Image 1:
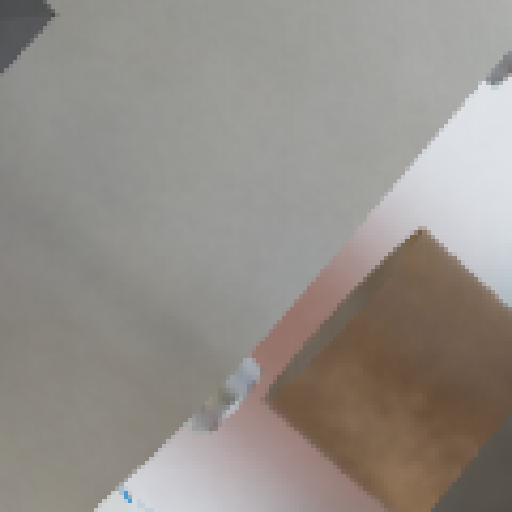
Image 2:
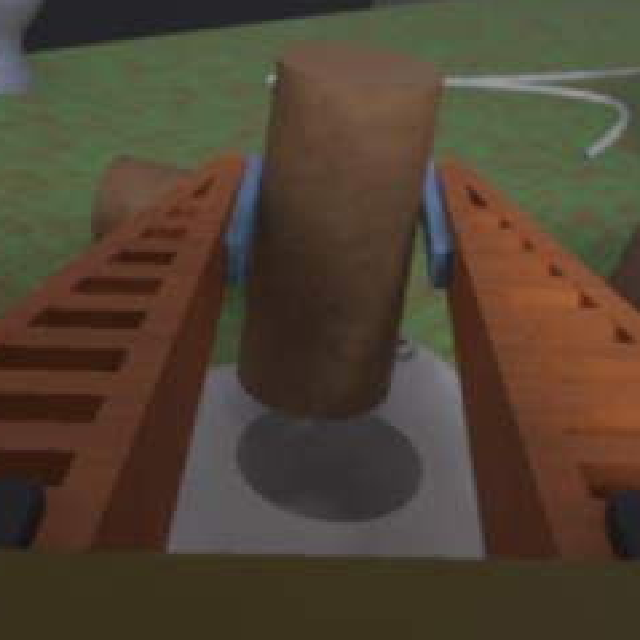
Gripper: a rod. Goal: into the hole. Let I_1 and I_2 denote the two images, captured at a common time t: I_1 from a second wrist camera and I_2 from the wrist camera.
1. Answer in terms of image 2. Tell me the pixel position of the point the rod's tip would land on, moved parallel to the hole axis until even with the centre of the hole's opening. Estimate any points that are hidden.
(307, 414)
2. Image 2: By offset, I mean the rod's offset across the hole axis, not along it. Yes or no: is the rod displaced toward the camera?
No
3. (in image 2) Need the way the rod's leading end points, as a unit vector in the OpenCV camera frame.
[-0.15, 0.96, 0.25]
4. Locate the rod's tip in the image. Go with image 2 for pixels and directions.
(313, 374)
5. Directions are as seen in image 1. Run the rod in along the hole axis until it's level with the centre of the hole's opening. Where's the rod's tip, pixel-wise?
(291, 266)
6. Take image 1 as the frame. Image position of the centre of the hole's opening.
(244, 321)
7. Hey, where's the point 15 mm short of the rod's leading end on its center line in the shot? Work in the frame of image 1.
(463, 422)
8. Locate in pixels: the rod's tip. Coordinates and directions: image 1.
(343, 313)
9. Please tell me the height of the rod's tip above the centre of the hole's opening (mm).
6.3 mm
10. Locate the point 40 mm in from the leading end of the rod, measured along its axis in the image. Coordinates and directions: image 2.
(355, 100)
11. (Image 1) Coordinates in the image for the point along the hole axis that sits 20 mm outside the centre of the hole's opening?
(416, 474)
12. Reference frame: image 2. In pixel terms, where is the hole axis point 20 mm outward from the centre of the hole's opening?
(352, 321)
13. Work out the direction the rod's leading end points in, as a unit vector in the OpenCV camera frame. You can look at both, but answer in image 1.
[-0.72, -0.68, -0.17]
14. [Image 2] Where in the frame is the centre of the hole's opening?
(330, 458)
